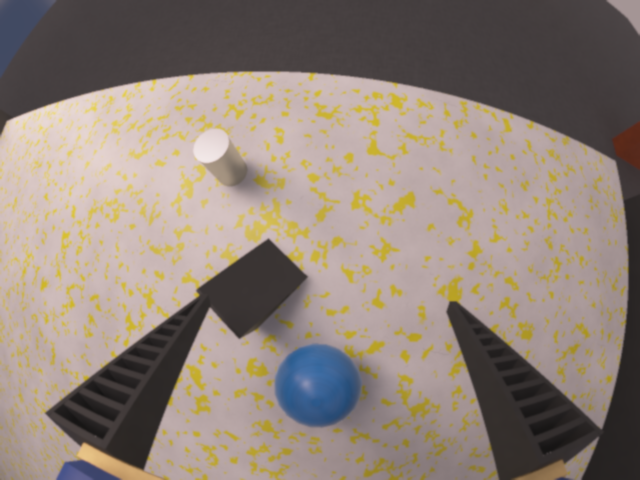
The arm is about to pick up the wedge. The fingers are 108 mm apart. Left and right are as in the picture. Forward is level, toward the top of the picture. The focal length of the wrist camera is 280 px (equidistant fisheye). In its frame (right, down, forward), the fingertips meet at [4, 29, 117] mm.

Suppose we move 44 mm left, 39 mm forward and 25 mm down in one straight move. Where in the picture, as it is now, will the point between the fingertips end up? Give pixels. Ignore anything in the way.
[248, 229]

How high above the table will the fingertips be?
27 mm

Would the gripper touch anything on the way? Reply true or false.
false

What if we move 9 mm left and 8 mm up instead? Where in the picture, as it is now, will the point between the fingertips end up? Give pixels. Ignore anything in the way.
[305, 308]

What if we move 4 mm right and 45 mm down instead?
[335, 301]

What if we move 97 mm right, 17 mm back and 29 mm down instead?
[491, 323]

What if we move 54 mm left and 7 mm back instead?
[209, 317]
